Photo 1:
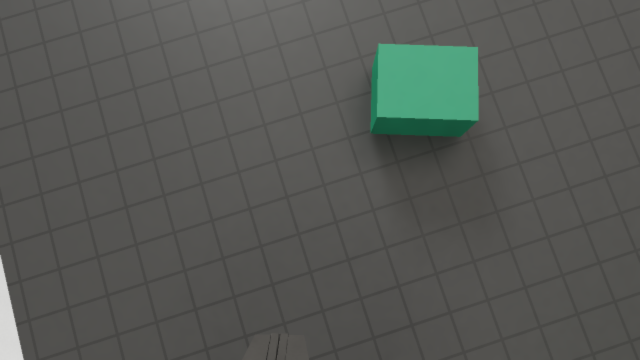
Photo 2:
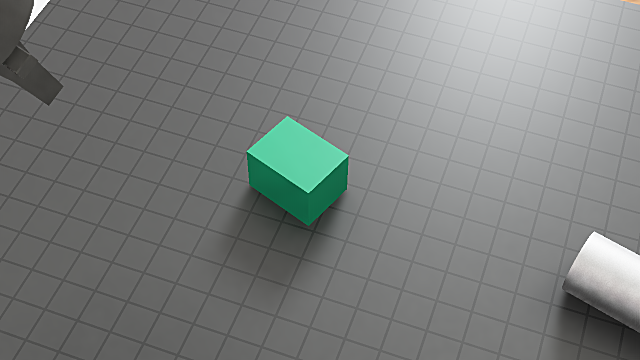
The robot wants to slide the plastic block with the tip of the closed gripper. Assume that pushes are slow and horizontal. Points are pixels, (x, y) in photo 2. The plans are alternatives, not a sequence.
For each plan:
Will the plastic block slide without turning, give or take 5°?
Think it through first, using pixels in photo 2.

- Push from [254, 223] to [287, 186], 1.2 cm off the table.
Center of mass: [297, 170]
The line of the push goes through the center of mass.
That leaves almost no lever to turn it.
Answer: Yes.

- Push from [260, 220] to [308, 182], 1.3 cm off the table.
Center of mass: [297, 170]
Looking along the push, its line passes 0.9 cm right of the center of mass.
Pushing on the right turns it counterclockwise.
Answer: No.

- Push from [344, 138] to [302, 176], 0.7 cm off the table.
Center of mass: [297, 170]
The line of the push goes through the center of mass.
That leaves almost no lever to turn it.
Answer: Yes.

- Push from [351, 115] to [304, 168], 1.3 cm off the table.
Center of mass: [297, 170]
Looking along the push, its line passes 0.1 cm left of the center of mass.
That leaves almost no lever to turn it.
Answer: Yes.
